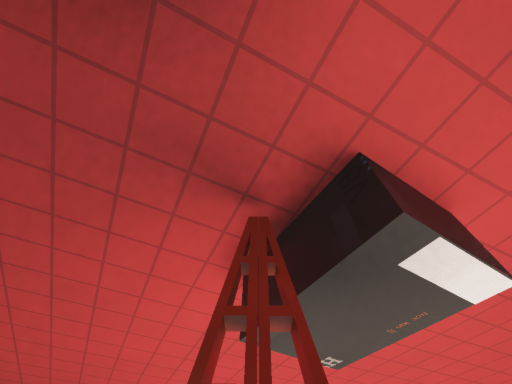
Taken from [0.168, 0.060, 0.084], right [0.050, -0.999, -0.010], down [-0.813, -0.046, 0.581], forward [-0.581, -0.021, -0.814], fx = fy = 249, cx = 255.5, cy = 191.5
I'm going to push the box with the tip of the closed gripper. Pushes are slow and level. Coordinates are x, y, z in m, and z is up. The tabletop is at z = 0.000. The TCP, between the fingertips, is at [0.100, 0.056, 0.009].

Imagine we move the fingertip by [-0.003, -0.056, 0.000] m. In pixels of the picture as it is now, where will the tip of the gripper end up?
[393, 231]

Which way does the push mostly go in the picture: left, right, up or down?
right

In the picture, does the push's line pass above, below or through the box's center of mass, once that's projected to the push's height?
Above it

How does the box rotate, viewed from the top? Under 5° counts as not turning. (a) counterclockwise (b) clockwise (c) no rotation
b
